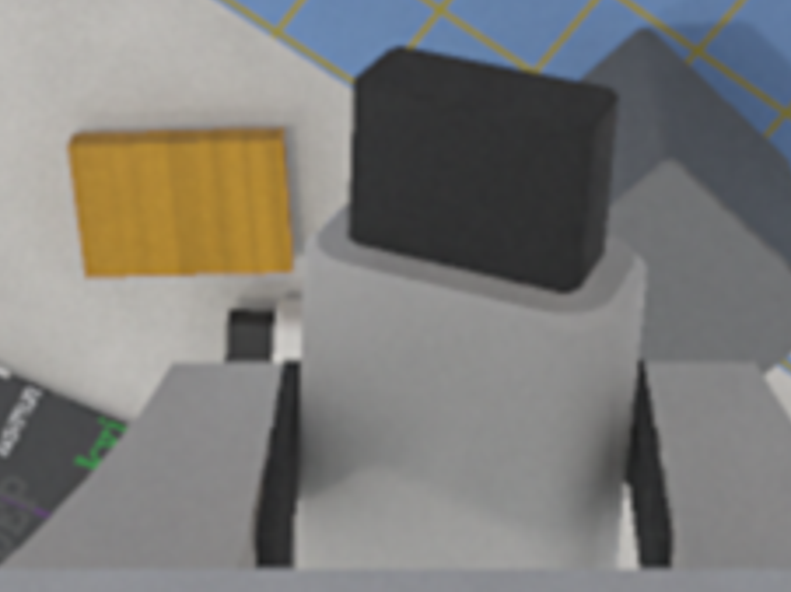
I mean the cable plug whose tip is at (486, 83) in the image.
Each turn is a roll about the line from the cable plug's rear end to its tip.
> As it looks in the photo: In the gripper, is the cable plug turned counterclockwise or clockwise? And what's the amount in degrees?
Clockwise, 21°
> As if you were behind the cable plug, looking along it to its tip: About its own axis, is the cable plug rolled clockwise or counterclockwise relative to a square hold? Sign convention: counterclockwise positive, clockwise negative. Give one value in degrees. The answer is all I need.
21
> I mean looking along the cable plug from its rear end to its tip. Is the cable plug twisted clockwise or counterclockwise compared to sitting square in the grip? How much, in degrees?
Counterclockwise, 21°
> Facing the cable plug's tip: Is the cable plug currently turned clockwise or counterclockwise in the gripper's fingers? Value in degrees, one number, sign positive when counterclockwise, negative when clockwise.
-21
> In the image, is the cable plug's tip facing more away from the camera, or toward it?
Toward
